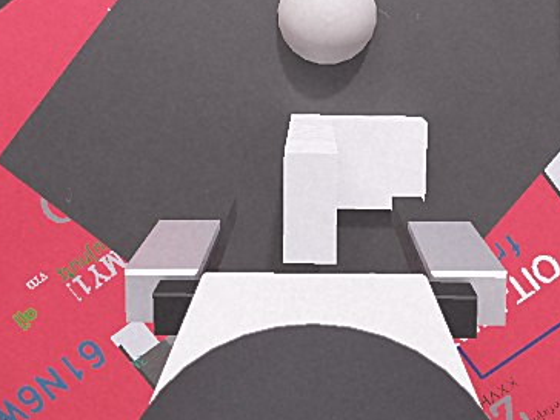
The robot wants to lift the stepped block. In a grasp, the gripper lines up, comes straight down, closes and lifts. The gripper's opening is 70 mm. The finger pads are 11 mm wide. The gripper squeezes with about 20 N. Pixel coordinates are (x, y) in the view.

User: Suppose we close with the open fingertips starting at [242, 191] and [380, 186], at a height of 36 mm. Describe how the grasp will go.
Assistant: It's held firmly, and lifts cleanly.
